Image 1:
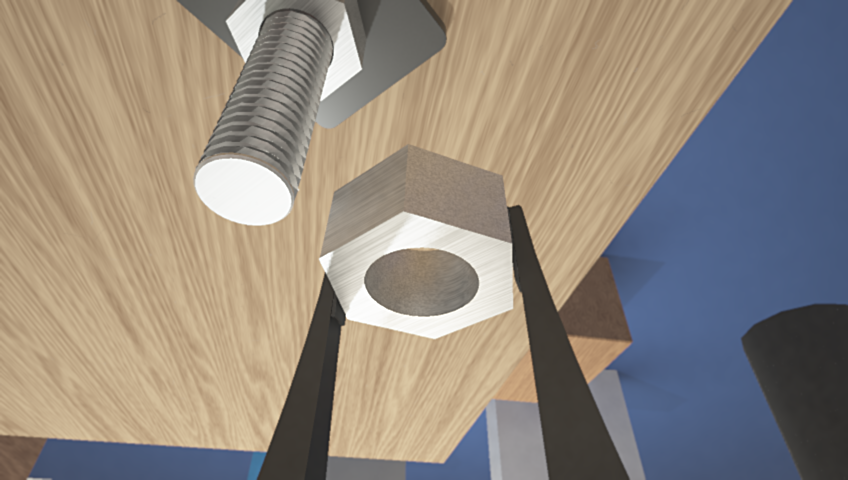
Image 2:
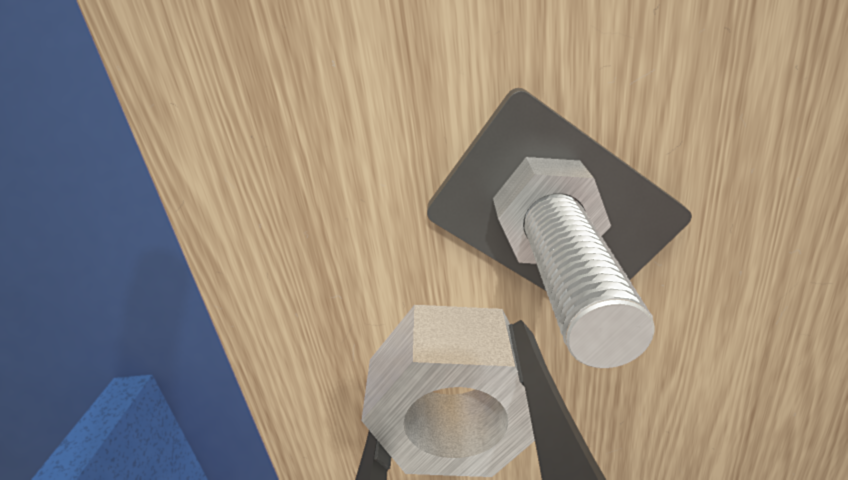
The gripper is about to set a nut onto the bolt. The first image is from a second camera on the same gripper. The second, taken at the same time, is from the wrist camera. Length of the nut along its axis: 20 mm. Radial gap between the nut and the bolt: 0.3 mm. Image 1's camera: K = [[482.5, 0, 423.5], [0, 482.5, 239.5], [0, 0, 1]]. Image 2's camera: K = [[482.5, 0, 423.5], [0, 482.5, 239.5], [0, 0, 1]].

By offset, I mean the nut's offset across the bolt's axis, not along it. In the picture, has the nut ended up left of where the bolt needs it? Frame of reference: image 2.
Yes
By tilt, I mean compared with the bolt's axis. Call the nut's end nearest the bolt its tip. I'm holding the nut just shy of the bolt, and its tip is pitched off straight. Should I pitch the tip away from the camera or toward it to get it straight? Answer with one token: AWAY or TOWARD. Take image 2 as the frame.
AWAY
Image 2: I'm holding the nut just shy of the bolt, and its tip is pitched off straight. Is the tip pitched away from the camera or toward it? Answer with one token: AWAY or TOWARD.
TOWARD
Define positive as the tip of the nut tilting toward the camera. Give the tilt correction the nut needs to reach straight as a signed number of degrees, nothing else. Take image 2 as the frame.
-2
